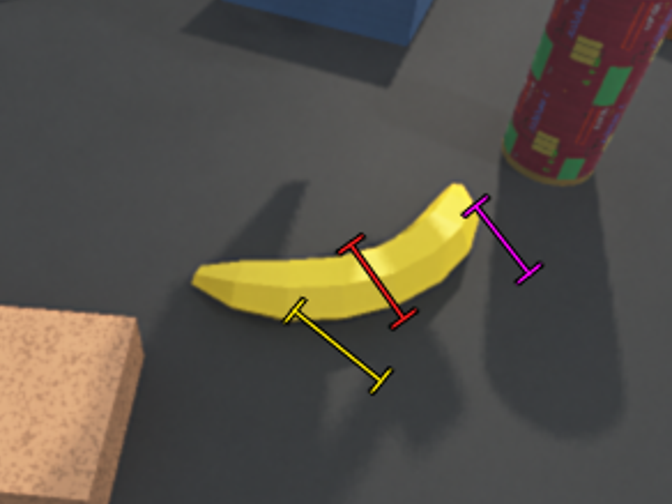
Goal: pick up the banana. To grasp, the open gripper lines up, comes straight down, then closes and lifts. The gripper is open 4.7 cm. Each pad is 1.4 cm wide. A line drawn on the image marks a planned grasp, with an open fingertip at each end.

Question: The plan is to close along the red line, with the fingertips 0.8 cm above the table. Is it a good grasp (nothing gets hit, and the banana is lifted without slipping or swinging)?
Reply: Yes
